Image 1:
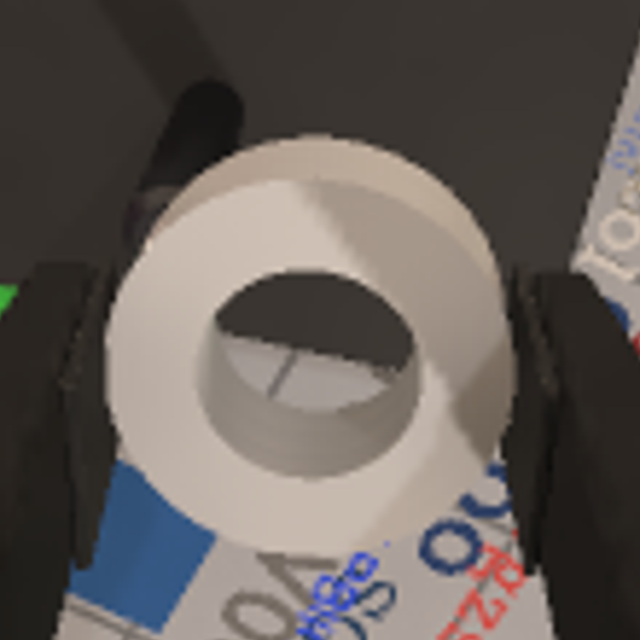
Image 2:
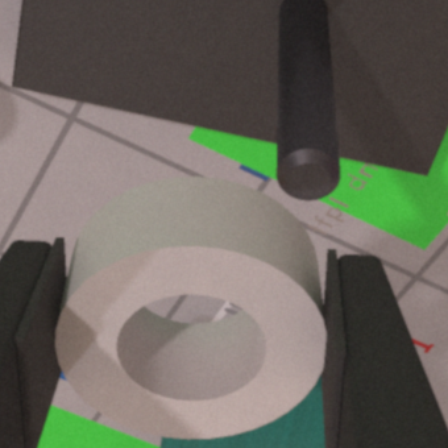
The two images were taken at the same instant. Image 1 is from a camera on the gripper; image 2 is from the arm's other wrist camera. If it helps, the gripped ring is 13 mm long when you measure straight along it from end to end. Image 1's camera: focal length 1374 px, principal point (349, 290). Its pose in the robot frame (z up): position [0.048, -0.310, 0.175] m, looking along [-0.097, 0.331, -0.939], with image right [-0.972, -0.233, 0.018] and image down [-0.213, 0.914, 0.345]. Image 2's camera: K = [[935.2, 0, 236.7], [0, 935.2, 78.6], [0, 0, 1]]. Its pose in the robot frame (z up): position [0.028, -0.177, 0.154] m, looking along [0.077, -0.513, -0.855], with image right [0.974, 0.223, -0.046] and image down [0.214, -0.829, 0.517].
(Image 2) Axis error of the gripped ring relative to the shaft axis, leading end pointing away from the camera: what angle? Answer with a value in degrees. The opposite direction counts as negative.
0
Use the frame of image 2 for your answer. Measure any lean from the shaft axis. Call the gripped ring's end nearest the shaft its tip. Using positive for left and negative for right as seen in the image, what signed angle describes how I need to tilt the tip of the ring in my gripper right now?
-3°
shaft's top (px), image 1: (167, 236)
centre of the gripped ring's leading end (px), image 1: (318, 317)
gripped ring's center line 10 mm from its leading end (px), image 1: (311, 360)
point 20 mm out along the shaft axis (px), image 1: (144, 303)
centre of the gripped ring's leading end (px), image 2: (195, 274)
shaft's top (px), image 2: (308, 181)
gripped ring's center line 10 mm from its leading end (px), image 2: (192, 329)
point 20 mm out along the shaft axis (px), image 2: (311, 270)
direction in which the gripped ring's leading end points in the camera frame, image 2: [-0.01, -0.52, 0.86]
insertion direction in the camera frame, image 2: [0.05, -0.52, 0.85]
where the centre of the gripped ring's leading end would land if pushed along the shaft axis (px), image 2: (206, 176)
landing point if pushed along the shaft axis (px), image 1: (318, 241)
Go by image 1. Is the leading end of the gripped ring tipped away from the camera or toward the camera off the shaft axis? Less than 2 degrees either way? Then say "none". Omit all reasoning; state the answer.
none
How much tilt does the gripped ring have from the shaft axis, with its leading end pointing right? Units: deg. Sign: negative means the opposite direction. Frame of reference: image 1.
+3
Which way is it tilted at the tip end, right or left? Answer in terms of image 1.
right
